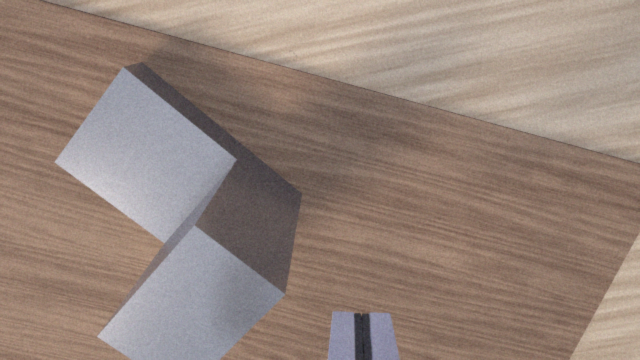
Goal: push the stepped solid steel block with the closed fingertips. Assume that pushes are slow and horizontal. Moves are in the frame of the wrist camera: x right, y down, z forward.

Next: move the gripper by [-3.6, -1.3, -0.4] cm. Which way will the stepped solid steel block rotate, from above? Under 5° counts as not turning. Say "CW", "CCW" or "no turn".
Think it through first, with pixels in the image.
The push goes from [360, 324] to [229, 281].
In the image, it goes mostly left.
The center of mass is at [199, 222]. Projected to the push's height, it's at [173, 262].
The push's line passes through the center of mass.
Pushing left, through the center of mass, slides it with almost no turn.
Answer: no turn
